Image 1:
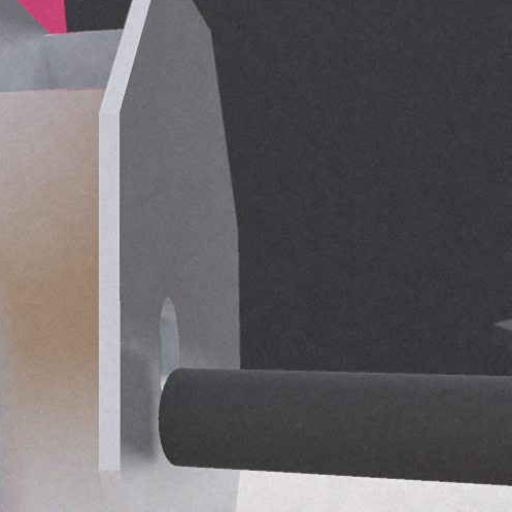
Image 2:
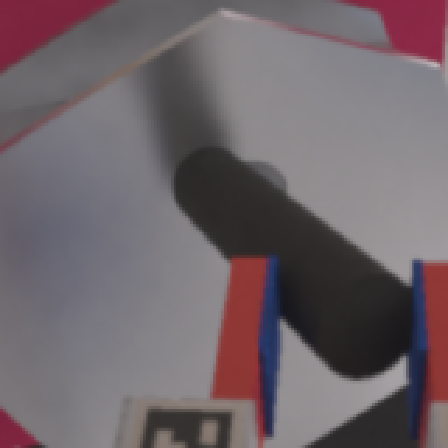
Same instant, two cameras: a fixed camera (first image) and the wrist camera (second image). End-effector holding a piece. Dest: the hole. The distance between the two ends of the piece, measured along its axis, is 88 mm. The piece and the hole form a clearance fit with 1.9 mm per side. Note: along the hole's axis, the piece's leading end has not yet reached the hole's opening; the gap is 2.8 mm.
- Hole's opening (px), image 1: (169, 354)
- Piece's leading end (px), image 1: (179, 416)
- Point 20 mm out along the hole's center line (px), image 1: (267, 352)
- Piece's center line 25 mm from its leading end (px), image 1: (298, 422)
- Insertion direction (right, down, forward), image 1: [-0.97, 0.04, 0.22]
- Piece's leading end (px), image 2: (209, 184)
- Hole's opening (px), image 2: (245, 199)
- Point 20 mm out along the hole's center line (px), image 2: (271, 243)
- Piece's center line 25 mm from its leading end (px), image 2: (242, 214)
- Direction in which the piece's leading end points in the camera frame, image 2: [-0.49, -0.35, 0.80]
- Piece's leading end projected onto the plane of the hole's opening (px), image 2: (206, 178)
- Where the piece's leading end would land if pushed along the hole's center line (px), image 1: (165, 417)

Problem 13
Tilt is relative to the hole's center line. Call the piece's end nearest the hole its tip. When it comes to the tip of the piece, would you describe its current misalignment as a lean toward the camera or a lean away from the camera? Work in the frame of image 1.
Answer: Away

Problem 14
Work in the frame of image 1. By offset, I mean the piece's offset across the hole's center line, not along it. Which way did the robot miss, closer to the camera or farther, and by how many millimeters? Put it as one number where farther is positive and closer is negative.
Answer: -5.1 mm

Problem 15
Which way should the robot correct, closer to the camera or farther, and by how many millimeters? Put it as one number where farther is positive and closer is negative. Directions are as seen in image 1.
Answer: +5.1 mm

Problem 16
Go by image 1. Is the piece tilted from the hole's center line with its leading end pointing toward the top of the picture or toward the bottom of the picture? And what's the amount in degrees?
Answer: 2° up

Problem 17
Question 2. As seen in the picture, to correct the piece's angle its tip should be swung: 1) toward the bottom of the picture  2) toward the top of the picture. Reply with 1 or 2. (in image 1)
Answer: 1

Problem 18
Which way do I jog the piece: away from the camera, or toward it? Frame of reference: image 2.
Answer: away

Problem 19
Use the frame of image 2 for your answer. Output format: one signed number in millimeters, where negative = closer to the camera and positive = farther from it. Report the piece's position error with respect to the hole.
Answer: -12.0
